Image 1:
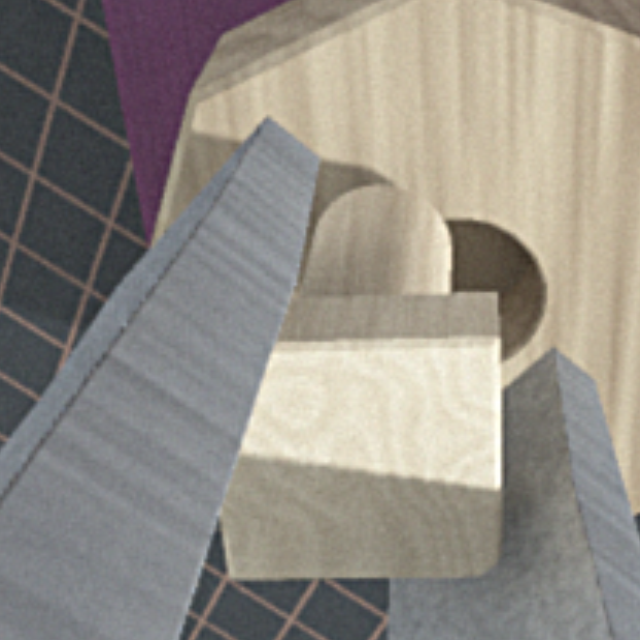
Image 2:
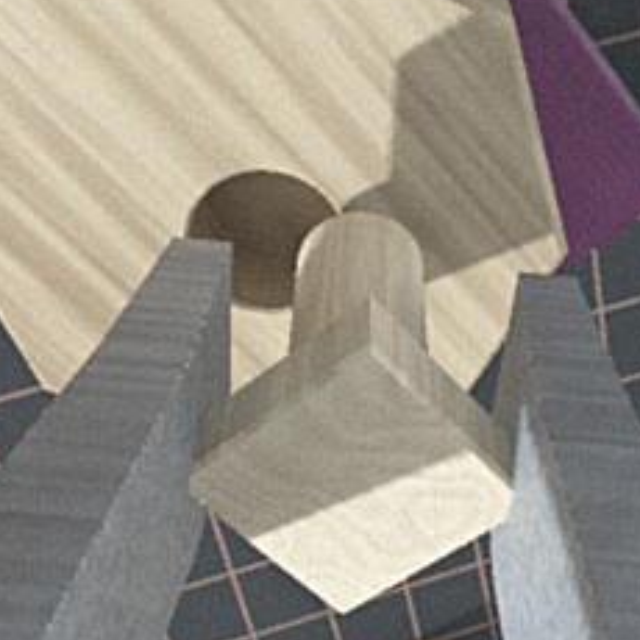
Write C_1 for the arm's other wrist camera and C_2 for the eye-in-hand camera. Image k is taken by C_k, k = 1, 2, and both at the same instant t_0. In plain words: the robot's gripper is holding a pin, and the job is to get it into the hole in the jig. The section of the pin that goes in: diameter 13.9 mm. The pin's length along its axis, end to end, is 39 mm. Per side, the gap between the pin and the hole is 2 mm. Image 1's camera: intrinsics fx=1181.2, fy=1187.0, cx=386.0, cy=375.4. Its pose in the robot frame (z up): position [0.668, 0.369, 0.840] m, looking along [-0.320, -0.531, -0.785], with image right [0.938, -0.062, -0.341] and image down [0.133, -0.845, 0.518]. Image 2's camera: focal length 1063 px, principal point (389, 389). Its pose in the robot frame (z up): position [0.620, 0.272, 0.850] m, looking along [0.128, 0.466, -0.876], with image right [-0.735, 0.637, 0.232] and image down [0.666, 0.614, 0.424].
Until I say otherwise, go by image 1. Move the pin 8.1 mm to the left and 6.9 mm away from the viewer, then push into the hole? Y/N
No. That move goes the wrong way. Move the pin 8.1 mm to the right and 6.9 mm away from the viewer. Then guide it straight in.
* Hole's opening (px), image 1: (458, 298)
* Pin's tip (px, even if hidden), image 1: (382, 243)
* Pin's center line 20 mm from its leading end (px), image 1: (370, 343)
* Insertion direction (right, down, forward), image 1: [0.05, -0.53, 0.84]
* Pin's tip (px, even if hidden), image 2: (360, 261)
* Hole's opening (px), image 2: (267, 244)
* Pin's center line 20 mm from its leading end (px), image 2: (358, 365)
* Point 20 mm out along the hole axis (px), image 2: (248, 345)
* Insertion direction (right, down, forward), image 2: [0.00, -0.60, 0.80]
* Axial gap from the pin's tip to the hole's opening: 1.9 mm
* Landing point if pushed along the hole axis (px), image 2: (360, 252)
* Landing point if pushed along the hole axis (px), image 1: (383, 235)
